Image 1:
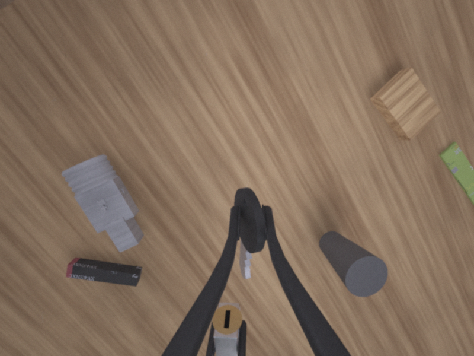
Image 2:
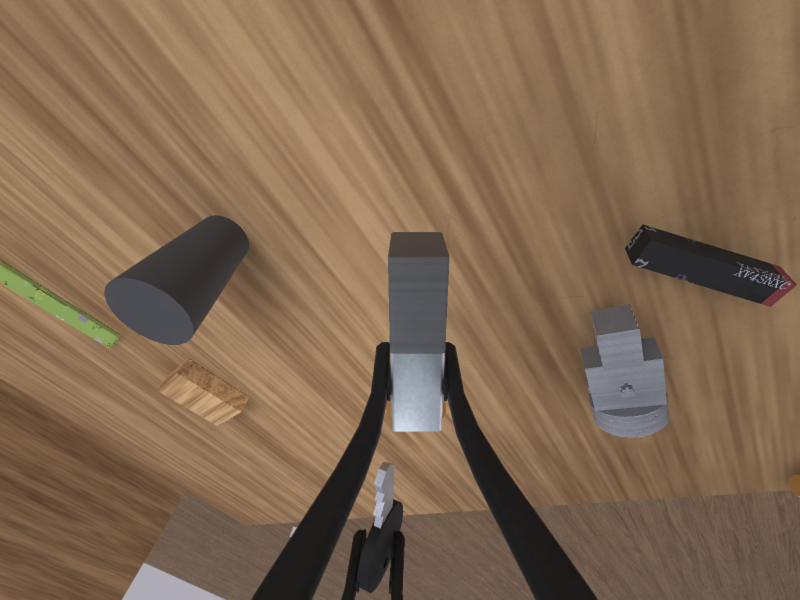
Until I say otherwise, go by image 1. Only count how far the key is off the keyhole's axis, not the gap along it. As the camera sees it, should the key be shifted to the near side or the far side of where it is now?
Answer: the near side
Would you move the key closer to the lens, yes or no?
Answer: Yes
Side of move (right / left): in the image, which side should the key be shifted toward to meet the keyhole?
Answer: Left
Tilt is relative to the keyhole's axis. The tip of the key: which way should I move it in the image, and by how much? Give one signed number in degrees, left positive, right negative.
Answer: -3°
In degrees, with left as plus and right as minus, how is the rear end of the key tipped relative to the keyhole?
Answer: -3°
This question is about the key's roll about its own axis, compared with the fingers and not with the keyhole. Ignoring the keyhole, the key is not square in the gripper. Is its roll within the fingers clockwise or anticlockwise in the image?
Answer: Anticlockwise
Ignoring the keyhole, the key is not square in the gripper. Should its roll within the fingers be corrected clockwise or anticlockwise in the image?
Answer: Clockwise
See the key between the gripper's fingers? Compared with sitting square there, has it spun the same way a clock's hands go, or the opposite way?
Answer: It has spun the opposite way to a clock's hands, by 21°.
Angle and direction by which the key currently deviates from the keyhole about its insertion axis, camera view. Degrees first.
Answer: 23° counterclockwise
